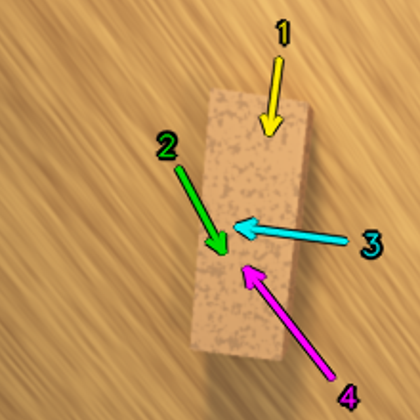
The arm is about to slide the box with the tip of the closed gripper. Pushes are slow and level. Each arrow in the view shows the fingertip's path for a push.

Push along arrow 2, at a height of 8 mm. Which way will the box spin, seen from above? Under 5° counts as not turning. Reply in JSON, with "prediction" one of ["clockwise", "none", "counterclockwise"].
{"prediction": "counterclockwise"}
